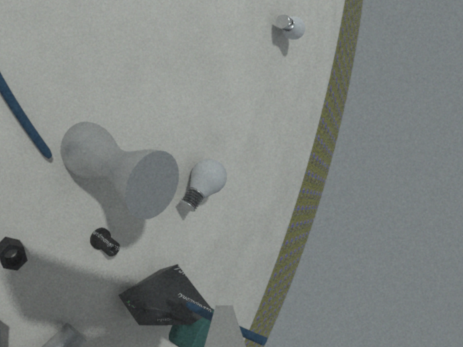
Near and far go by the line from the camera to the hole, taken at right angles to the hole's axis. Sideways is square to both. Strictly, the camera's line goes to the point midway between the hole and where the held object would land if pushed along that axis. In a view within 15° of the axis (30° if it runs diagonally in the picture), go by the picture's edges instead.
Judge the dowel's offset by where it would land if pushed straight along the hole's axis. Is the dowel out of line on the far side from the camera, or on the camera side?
On the far side from the camera, 19.5 mm.
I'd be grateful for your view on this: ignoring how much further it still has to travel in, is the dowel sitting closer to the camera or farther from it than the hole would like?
farther
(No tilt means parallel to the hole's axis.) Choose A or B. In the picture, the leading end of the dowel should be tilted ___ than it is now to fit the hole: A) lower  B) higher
B
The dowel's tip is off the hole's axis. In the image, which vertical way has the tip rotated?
Down
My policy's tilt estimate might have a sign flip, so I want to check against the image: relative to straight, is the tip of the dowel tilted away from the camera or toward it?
The tip is tilted away from the camera.
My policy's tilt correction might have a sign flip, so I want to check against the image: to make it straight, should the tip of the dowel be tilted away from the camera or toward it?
The tip should be tilted toward the camera.
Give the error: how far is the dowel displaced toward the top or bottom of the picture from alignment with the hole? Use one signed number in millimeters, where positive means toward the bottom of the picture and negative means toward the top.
+0.9 mm
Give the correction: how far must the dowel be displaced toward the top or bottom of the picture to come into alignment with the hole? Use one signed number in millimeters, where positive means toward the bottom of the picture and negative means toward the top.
-0.9 mm
